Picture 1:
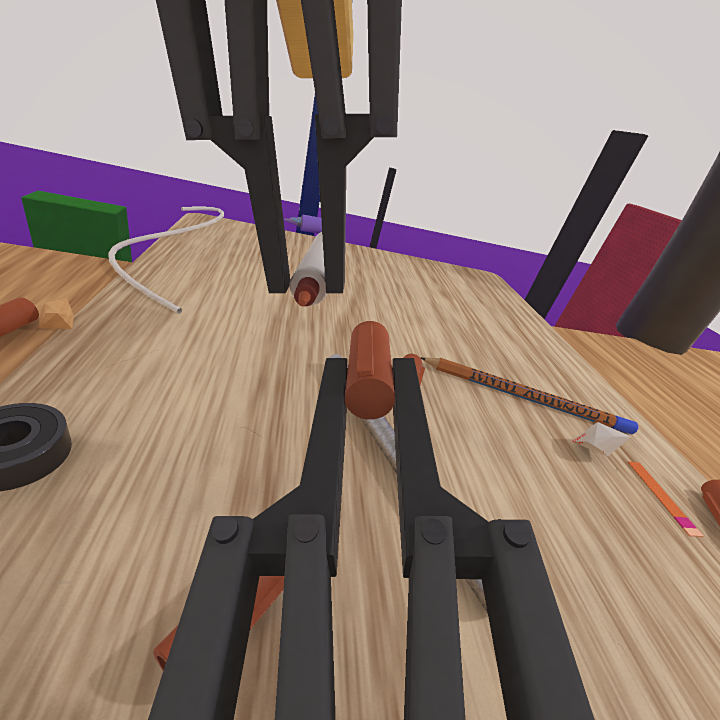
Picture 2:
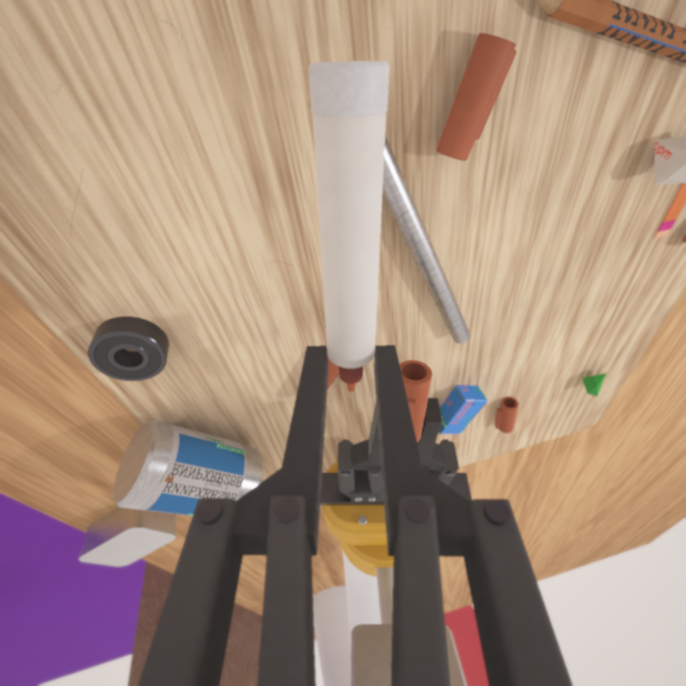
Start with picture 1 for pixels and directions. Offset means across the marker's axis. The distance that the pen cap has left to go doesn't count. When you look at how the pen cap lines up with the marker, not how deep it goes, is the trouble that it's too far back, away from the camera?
Yes

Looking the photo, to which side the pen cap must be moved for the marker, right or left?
Left

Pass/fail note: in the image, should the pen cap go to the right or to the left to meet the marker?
To the left

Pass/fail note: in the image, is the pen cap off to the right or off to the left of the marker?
Off to the right
